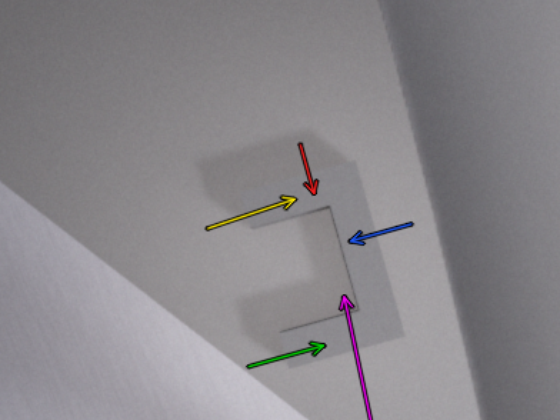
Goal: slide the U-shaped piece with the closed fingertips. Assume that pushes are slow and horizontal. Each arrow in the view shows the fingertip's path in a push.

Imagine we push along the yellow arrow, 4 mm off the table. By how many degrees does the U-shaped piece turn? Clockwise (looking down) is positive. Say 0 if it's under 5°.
26

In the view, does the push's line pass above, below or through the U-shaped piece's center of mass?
Above it

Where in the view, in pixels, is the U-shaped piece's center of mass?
(334, 261)

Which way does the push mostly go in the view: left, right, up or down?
right

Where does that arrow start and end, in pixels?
From (207, 228) to (294, 199)
